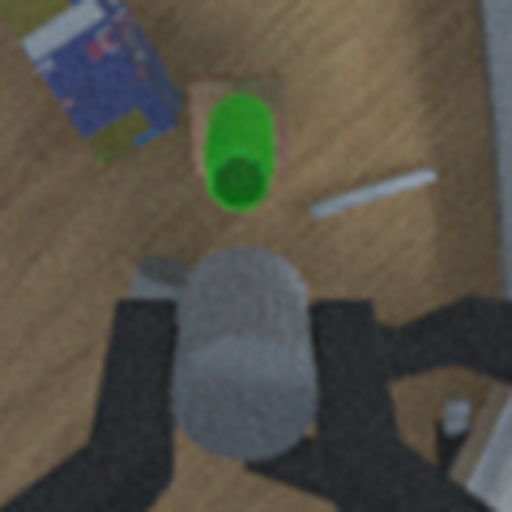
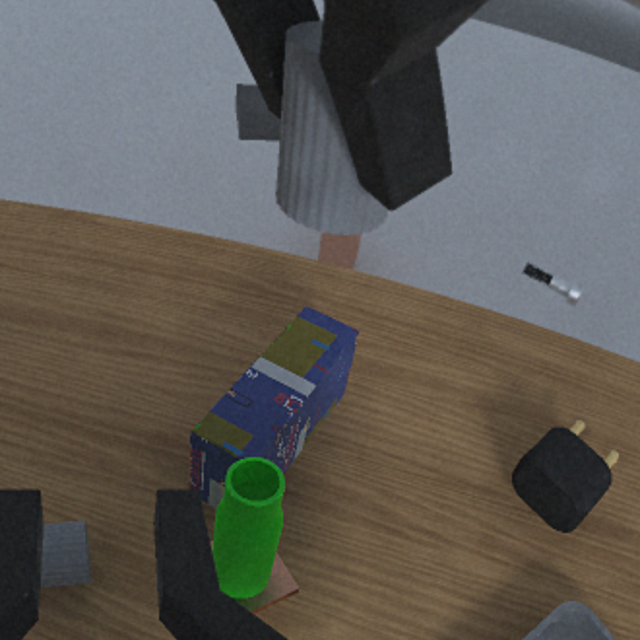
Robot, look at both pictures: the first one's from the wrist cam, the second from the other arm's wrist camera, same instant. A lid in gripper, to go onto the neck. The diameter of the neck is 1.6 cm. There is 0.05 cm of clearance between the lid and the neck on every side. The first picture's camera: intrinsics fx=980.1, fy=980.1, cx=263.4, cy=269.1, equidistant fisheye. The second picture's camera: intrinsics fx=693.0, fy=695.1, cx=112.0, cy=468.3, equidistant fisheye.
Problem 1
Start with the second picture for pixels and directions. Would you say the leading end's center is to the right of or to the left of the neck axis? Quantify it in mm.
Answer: 7.3 mm right

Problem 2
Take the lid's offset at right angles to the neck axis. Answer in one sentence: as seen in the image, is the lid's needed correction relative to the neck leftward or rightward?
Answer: Its needed correction is leftward.

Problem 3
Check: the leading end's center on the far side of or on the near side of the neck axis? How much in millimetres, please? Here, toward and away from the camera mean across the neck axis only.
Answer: 3.2 mm to the far side

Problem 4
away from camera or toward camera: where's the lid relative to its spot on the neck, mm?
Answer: away from camera, 3.2 mm

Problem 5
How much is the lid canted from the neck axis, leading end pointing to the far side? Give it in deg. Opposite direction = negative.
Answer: 0
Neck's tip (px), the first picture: [238, 182]
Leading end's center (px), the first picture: [244, 301]
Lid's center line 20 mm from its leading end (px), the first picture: [244, 360]
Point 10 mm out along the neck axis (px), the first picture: [238, 195]
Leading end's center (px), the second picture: [331, 203]
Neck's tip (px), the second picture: [255, 480]
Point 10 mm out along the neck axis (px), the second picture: [258, 457]
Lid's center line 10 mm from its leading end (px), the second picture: [338, 155]
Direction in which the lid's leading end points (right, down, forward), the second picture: [0.08, 0.59, 0.80]
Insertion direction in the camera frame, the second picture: [0.08, 0.59, 0.80]
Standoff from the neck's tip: 83.8 mm
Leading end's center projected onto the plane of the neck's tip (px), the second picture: [284, 475]
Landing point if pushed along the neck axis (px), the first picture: [245, 152]

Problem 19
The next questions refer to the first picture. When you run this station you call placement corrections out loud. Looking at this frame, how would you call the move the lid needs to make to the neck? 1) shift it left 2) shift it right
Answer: 1
